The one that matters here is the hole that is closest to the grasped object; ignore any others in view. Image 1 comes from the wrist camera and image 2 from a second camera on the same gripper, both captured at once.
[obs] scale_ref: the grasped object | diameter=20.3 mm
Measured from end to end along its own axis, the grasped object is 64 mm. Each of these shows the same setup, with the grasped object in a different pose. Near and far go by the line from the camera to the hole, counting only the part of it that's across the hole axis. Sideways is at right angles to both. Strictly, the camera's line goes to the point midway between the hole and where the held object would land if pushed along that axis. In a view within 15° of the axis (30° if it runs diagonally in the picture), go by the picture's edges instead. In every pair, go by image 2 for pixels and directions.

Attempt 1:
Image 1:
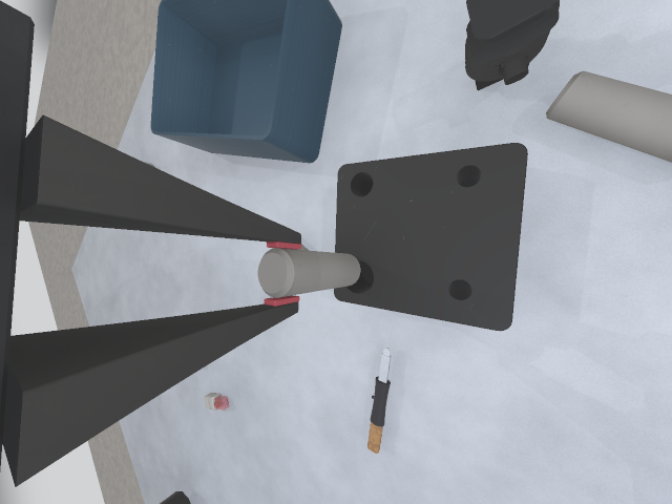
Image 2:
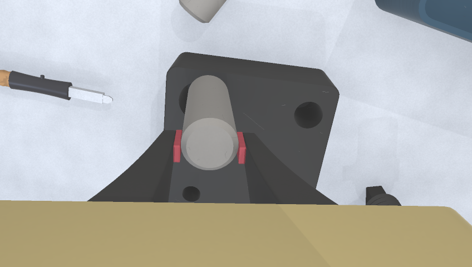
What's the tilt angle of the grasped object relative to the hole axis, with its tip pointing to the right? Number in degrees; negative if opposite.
-4.8

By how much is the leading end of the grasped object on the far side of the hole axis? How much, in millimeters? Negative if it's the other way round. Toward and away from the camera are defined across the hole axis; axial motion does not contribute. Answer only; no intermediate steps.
-6.7

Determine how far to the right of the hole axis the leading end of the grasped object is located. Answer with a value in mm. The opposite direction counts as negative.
3.2
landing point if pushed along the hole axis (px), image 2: [208, 92]

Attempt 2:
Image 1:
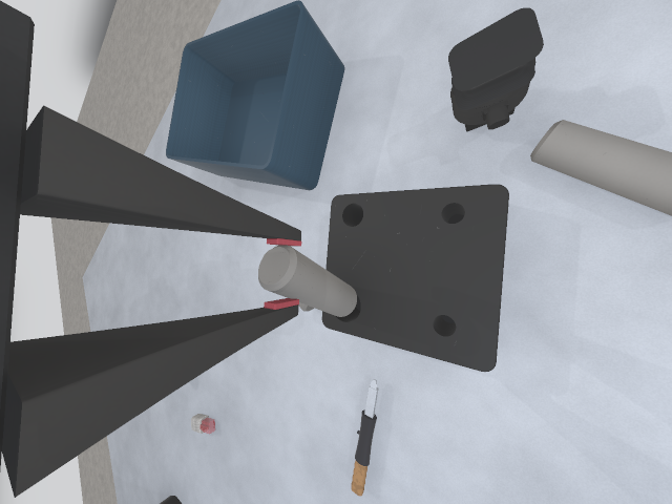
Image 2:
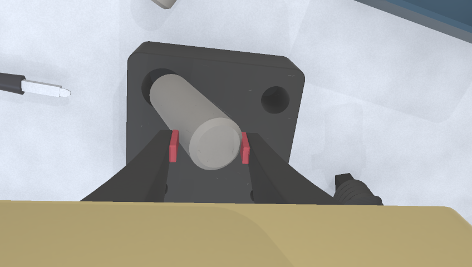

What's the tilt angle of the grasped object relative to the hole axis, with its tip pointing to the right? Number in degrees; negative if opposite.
-19.5

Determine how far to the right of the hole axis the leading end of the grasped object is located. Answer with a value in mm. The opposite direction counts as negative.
3.3
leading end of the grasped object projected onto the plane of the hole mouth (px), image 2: [169, 90]

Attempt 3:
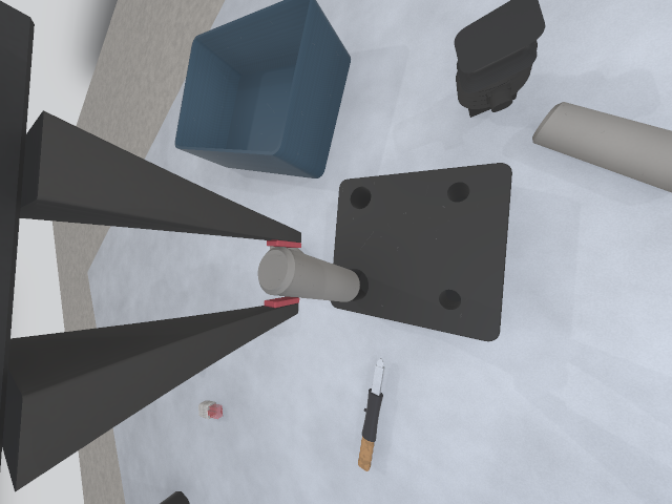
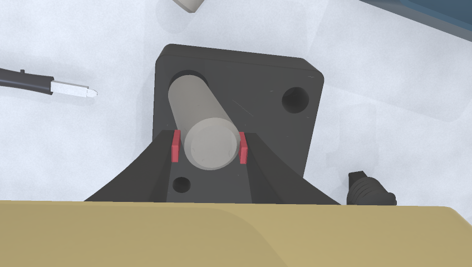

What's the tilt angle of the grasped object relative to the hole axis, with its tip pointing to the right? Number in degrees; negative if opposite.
-10.3

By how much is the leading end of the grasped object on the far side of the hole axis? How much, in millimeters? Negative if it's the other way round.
-0.6

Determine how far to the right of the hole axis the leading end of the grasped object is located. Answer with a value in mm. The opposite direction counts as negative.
-0.1
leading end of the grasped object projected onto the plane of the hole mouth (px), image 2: [188, 89]

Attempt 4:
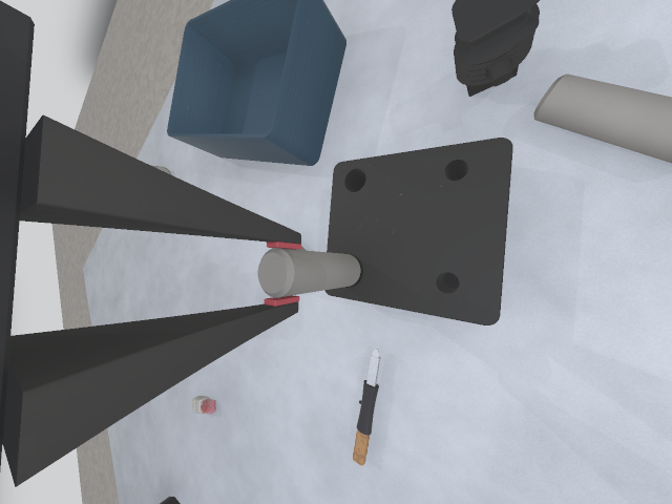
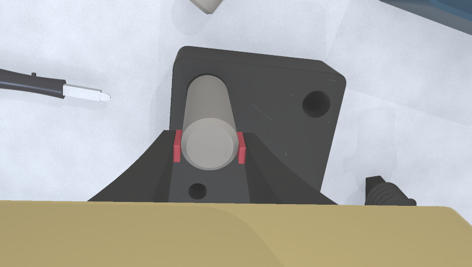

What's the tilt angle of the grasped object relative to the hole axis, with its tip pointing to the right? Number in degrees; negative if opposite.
-0.2

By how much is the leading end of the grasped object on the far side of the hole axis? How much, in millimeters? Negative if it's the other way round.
-0.1

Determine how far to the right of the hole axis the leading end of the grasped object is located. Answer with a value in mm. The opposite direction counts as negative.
0.3
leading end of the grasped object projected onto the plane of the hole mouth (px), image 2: [207, 93]

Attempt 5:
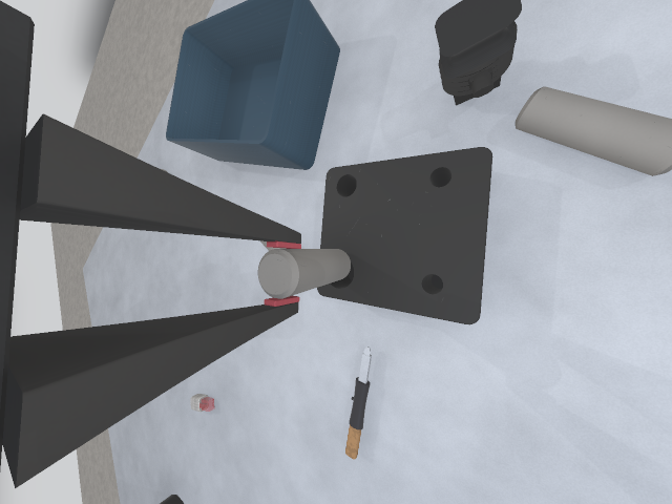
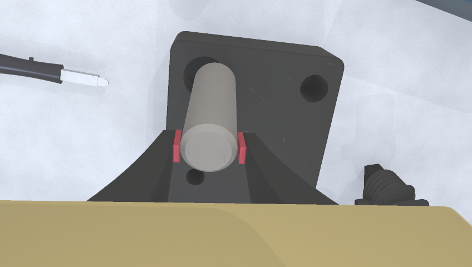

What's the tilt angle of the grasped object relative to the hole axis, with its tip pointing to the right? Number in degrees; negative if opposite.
3.7

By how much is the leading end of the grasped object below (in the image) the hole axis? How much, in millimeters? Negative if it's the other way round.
0.6

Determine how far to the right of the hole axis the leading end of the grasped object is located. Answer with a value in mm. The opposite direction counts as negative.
5.2
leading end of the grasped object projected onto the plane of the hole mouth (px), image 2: [214, 78]

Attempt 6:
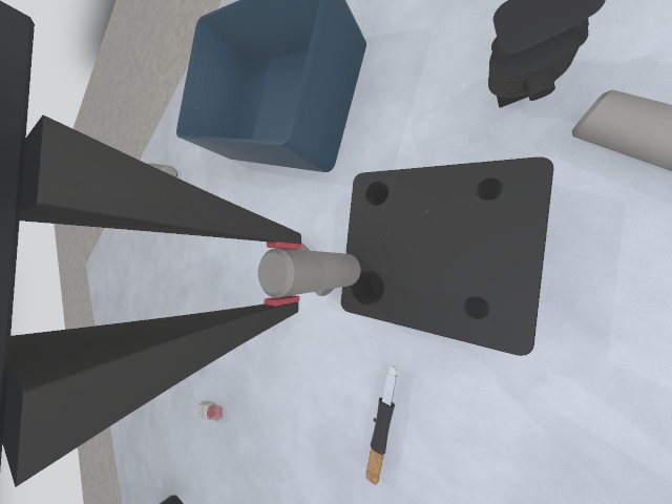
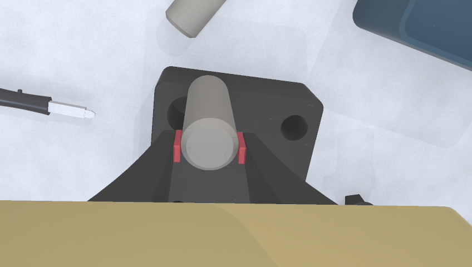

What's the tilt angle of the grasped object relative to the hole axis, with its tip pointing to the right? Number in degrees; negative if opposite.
0.0

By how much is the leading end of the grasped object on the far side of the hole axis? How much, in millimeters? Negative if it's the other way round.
-13.2

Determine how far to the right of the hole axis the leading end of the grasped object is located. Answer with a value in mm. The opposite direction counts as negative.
9.9
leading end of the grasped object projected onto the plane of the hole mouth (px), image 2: [208, 92]
